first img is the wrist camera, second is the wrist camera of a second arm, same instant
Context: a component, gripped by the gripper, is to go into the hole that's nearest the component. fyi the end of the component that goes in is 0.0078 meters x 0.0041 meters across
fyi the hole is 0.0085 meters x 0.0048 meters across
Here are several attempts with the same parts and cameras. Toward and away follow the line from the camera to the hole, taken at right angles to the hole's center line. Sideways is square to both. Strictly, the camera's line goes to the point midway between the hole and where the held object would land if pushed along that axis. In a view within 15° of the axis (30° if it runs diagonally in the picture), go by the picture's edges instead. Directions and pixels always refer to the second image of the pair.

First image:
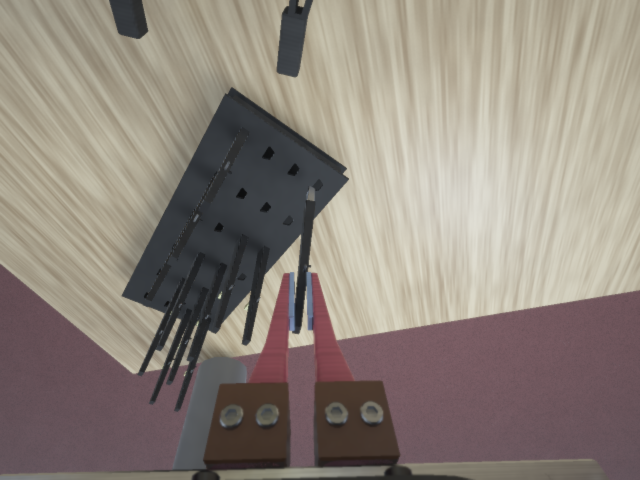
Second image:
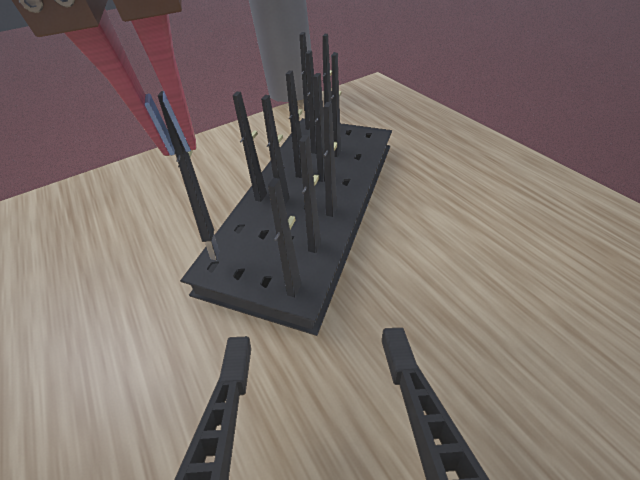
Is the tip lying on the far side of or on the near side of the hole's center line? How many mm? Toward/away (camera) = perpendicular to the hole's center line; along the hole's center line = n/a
near side, 2.7 mm
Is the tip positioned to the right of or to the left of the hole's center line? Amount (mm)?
right, 3.5 mm
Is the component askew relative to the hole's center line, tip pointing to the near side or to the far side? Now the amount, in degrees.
near side, 5°
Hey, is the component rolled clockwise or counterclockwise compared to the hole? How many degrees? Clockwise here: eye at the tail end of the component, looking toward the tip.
counterclockwise, 24°
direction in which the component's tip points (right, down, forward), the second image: [0.02, 0.75, 0.66]

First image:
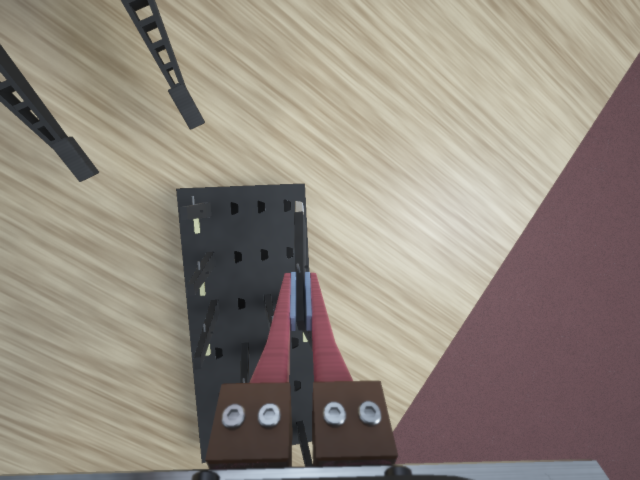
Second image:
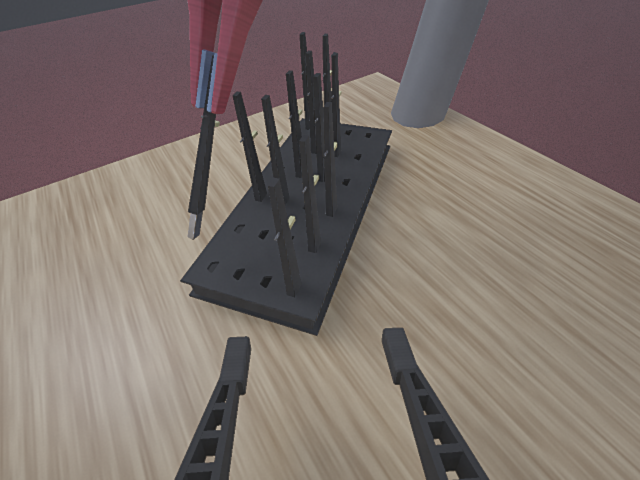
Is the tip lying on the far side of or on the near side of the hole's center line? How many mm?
far side, 3.5 mm
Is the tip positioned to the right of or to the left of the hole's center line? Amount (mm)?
left, 2.4 mm
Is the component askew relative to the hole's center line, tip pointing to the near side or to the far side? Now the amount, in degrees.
near side, 11°
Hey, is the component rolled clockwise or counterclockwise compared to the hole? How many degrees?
counterclockwise, 9°
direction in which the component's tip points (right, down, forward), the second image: [-0.27, 0.88, 0.40]

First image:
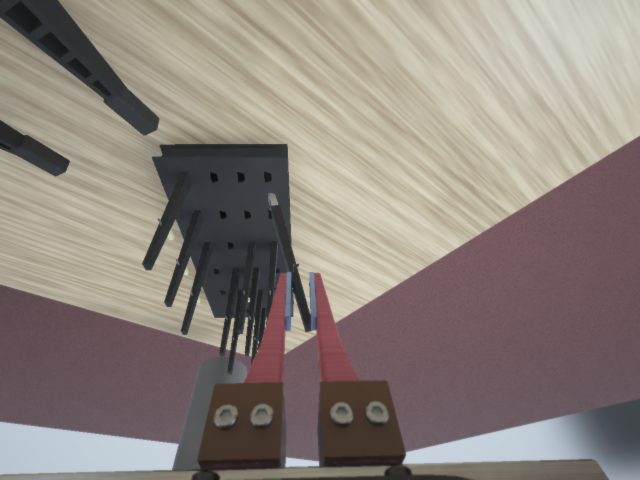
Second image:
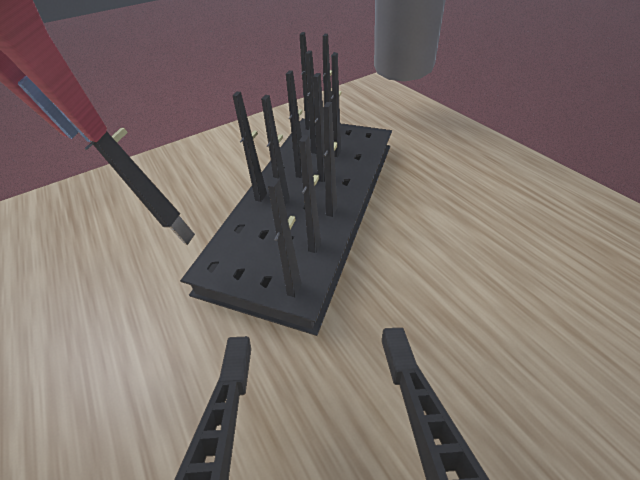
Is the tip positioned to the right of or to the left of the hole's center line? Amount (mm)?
left, 5.0 mm
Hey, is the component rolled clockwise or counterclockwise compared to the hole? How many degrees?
0°
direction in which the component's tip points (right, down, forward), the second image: [0.28, 0.64, 0.72]
